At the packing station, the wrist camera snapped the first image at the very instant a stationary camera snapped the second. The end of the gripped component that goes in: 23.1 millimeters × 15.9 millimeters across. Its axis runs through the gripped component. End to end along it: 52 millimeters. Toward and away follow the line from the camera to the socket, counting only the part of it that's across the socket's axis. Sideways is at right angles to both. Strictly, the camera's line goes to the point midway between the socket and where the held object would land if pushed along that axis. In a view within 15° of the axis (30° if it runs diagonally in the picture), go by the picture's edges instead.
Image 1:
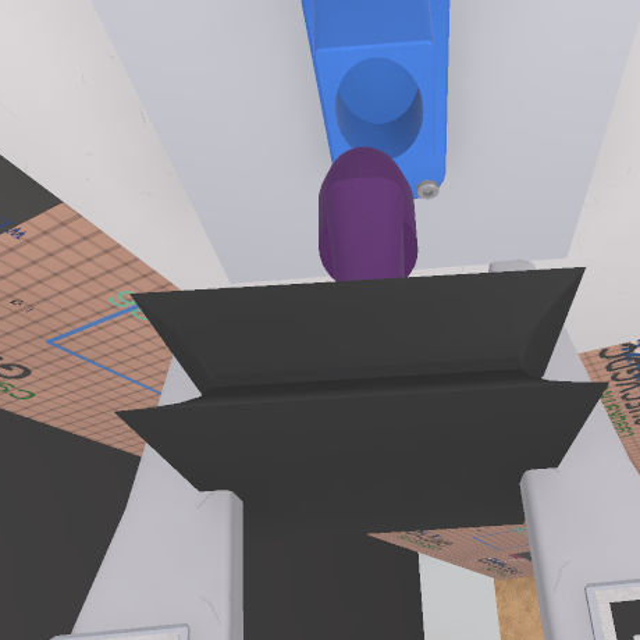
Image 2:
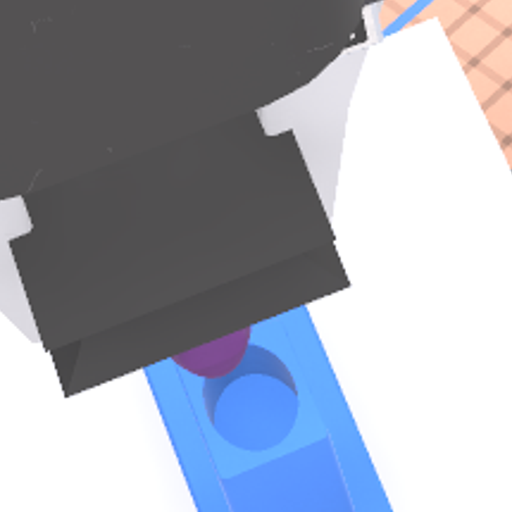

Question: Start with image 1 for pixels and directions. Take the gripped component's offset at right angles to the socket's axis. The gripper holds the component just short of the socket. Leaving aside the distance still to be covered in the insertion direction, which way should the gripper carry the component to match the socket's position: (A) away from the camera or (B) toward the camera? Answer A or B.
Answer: A

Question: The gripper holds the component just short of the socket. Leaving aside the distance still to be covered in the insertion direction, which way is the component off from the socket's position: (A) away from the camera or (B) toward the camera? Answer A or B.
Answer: B

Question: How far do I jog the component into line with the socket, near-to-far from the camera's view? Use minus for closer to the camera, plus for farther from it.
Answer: +2.1 mm

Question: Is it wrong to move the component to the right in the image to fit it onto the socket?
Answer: No

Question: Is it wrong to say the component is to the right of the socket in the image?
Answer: Yes
